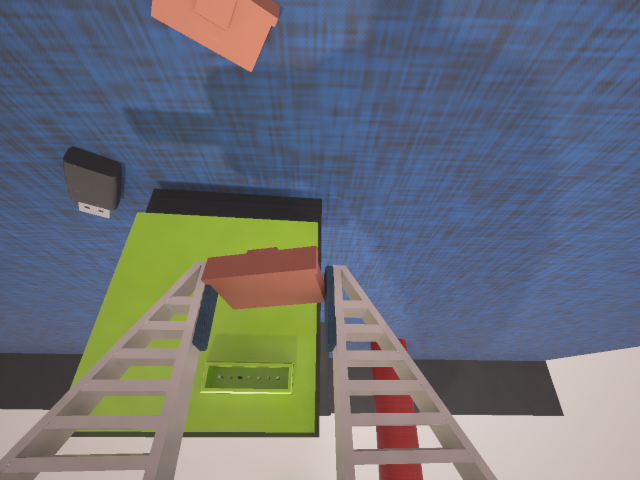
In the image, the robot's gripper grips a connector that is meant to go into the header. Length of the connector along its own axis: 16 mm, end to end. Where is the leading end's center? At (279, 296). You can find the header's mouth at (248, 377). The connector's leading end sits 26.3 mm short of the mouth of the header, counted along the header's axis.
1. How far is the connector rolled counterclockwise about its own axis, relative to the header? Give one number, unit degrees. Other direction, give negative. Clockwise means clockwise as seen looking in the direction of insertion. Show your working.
Across its leading end, its midline runs from (235, 300) to (324, 292)
Matched to the header, that would run from (235, 299) to (324, 293)
So it's rolled about 1° counterclockwise
Answer: 1

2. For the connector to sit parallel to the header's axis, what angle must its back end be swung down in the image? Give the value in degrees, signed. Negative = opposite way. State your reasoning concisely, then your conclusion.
Leading end at (279, 296)
10 mm back along its center line: (266, 276)
If it were straight, that would be at (277, 283)
The difference has a component of 7.8 px up in the image
At about 4.12 px/mm, that's 7.8 / 4.12 = 1.9 mm
Its back end leans asin(1.9 / 10) = 11° that way, so its leading end points down in the image
Answer: 11

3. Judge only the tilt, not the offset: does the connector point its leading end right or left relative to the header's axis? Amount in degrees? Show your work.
Leading end at (279, 296)
10 mm back along its center line: (266, 276)
If it were straight, that would be at (277, 283)
The difference has a component of 11.6 px left
At about 4.38 px/mm, that's 11.6 / 4.38 = 2.6 mm
Its back end leans asin(2.6 / 10) = 15° that way, so its leading end points right
Answer: 15° right

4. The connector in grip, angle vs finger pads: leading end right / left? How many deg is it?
15° right

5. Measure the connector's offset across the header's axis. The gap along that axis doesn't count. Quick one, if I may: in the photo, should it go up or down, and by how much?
Down, 17.5 mm

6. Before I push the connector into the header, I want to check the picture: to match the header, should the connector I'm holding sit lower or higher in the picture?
lower

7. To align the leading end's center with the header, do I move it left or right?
Left

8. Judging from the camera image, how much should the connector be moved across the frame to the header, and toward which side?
9.4 mm toward the left

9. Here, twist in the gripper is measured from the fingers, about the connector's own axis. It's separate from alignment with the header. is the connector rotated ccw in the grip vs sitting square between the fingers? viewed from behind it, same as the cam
no

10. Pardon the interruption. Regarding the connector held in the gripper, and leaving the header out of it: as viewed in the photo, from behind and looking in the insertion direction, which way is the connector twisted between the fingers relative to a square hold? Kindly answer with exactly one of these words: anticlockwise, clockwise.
clockwise

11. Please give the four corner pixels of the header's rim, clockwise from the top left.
(208, 365), (289, 366), (287, 389), (204, 388)

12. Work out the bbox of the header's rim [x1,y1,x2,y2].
[204, 365, 289, 389]

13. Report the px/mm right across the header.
3.3

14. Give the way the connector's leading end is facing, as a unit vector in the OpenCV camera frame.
[0.18, 0.63, 0.76]

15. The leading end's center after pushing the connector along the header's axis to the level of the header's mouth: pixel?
(282, 320)
